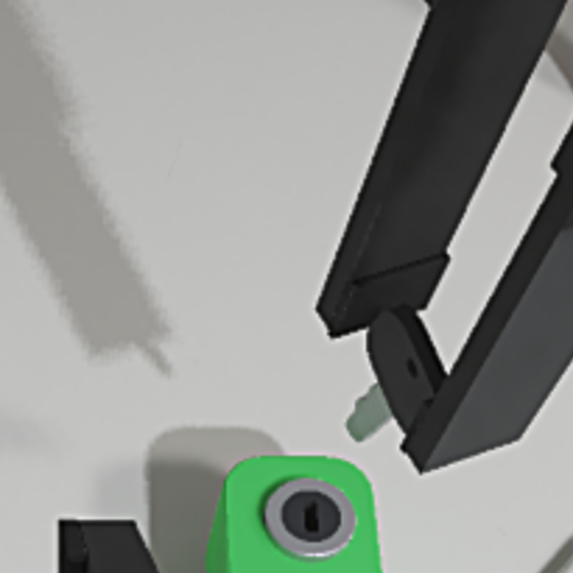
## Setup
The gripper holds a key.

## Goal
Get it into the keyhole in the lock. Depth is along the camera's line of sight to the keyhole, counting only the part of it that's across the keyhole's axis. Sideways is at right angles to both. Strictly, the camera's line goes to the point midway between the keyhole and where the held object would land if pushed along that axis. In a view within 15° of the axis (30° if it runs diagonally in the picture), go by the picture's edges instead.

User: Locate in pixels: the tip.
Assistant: (352, 427)

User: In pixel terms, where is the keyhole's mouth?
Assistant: (311, 516)

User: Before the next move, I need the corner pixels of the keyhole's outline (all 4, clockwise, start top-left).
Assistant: (302, 500), (316, 500), (319, 532), (305, 532)

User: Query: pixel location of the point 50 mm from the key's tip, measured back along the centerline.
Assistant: (423, 361)

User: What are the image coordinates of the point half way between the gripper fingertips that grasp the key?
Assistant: (412, 377)

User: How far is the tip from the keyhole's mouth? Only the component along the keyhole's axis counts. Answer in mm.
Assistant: 32.4 mm

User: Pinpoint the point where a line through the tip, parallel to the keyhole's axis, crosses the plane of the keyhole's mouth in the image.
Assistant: (322, 506)

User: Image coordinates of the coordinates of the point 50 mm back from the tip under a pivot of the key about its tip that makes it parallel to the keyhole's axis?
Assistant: (412, 270)

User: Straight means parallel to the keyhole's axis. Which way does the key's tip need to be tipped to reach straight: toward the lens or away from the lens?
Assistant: Toward the lens, by 18°.

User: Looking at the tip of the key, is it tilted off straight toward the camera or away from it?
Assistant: Away

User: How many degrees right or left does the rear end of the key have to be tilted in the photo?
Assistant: 8° left.

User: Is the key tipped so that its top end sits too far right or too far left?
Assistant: right

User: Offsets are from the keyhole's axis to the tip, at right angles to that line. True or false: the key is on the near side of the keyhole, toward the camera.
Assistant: False

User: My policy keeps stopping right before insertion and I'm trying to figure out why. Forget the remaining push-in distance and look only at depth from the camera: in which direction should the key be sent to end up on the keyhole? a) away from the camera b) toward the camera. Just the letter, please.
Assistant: b

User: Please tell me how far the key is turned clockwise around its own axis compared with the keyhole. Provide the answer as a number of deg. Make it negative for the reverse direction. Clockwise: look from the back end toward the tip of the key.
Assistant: -23

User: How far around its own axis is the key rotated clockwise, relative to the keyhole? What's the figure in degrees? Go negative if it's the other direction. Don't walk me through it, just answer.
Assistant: -23
